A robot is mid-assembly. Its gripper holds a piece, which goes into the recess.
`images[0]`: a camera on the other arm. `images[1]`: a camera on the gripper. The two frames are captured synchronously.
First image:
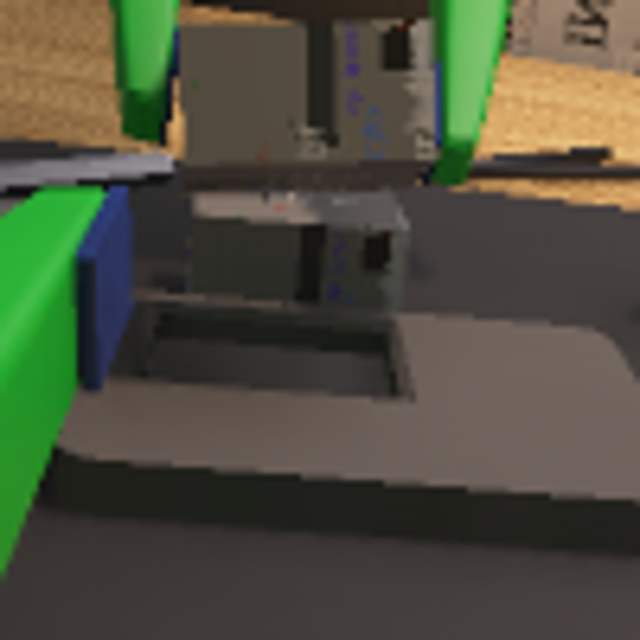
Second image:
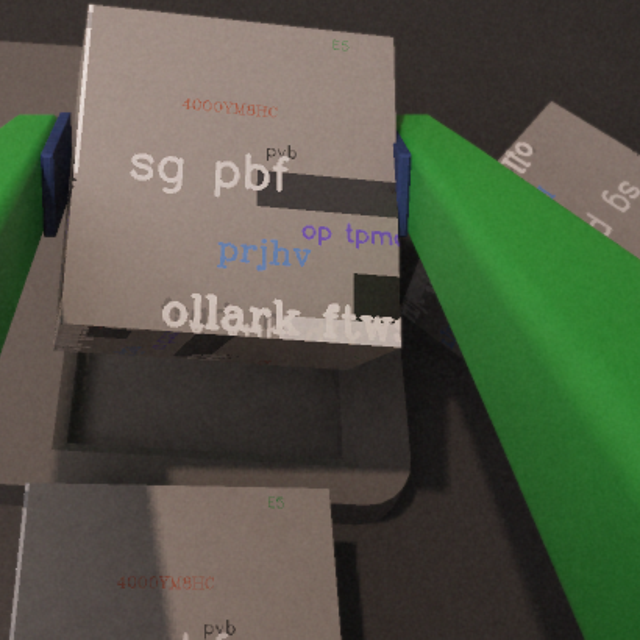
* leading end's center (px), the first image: (303, 178)
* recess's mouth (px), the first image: (274, 347)
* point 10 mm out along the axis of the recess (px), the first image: (279, 292)
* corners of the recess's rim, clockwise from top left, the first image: (158, 303), (387, 322), (404, 397), (142, 376)
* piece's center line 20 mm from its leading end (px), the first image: (299, 64)
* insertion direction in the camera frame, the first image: [-0.10, 0.98, 0.18]
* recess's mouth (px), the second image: (210, 320)
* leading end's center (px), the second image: (209, 215)
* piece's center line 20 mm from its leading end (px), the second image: (234, 176)
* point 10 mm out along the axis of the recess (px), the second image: (214, 289)
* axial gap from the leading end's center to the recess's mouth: 30.7 mm
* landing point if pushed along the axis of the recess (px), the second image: (197, 319)
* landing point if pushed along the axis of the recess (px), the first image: (286, 348)

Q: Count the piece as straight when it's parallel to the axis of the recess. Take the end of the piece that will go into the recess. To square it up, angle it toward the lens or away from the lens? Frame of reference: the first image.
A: Away from the lens

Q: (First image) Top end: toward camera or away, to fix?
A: toward

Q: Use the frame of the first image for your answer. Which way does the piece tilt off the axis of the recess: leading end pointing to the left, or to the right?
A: right

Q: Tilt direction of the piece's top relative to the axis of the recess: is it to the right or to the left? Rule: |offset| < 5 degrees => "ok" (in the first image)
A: left

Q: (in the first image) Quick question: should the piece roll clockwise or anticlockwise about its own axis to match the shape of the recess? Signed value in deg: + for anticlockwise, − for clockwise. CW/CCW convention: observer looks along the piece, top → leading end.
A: -2
